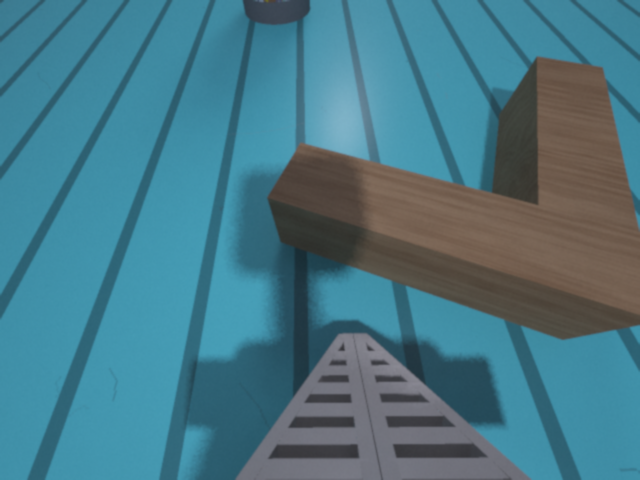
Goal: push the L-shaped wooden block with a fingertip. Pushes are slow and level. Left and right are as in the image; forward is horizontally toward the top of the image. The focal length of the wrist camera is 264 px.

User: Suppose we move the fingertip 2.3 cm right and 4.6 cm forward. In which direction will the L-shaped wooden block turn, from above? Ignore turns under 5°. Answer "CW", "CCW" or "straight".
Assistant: CW

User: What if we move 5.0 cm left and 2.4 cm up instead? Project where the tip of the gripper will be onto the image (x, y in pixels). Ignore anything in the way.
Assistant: [169, 326]
